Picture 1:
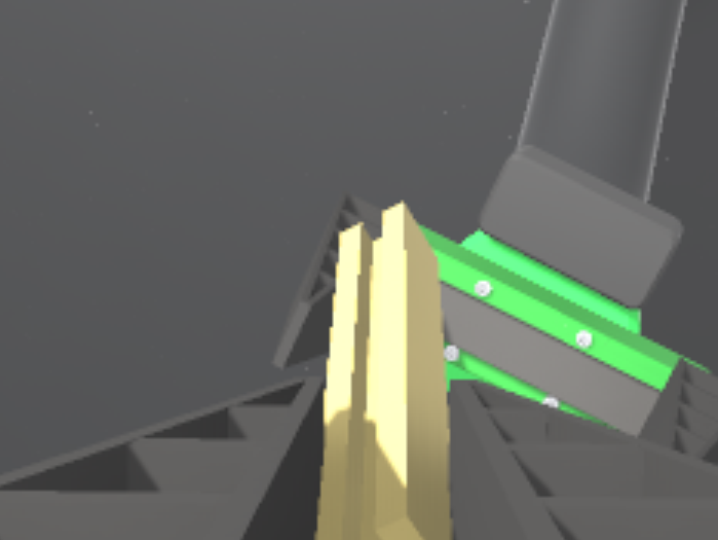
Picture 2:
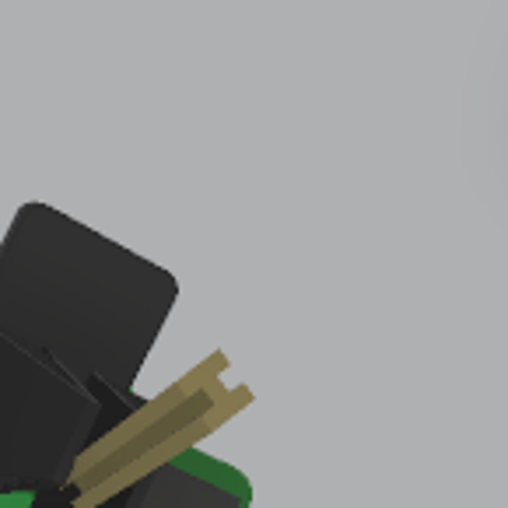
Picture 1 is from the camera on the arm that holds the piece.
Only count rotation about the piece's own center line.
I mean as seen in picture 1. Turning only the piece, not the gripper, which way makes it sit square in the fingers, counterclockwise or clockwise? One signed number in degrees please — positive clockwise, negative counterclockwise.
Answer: 30

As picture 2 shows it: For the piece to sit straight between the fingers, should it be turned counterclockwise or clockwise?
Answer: counterclockwise

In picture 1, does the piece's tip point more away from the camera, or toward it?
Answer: away

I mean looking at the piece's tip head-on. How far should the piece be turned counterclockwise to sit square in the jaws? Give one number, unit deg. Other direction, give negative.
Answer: 30

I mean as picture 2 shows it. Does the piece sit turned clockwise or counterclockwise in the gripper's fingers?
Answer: clockwise
